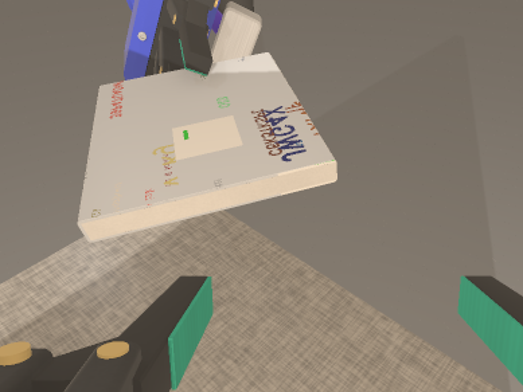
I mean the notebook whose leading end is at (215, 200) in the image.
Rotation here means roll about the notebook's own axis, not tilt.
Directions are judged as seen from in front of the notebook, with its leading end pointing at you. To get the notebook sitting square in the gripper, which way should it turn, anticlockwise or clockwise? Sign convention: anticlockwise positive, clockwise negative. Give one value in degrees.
-31

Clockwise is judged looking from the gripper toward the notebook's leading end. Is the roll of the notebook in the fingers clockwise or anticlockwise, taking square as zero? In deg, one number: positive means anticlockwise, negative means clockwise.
-31

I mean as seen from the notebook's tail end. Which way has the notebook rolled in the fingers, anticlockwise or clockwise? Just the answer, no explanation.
clockwise

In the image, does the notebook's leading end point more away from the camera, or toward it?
toward
